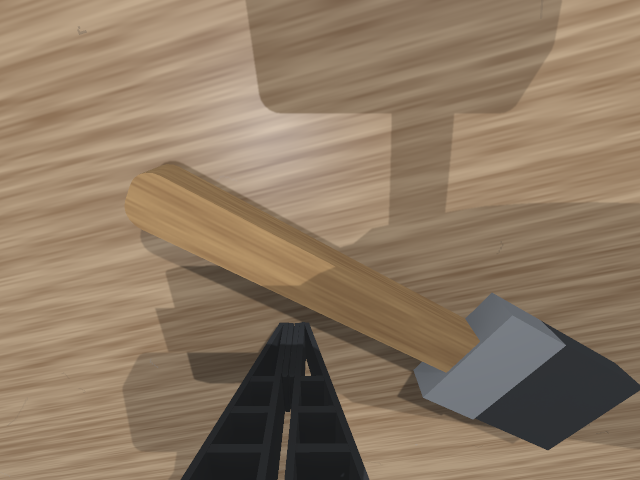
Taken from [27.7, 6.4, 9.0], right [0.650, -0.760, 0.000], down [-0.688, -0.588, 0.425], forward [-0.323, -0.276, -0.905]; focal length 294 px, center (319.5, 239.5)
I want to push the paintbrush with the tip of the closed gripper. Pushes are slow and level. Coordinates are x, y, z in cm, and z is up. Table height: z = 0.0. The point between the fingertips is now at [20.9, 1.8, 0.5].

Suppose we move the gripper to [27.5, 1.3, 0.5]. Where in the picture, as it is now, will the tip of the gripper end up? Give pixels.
[441, 224]

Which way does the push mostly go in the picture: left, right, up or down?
right

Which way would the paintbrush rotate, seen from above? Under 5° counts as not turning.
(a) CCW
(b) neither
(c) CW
c

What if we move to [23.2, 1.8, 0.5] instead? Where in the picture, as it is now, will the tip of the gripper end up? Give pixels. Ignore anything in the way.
[335, 302]

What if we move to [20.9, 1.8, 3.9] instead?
[285, 429]

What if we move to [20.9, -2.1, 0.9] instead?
[369, 392]

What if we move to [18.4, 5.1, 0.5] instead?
[184, 334]
